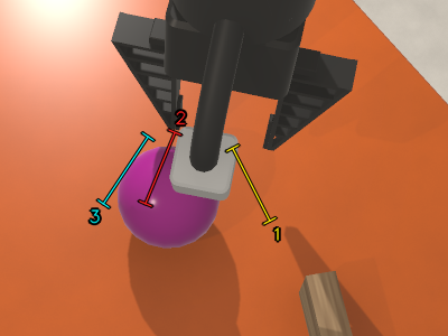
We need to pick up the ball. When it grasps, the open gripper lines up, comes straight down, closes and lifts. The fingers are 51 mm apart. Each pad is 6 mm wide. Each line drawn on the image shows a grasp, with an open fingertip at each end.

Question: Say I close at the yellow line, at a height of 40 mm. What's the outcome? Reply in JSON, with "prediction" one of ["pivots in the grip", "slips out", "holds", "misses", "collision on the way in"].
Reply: {"prediction": "misses"}
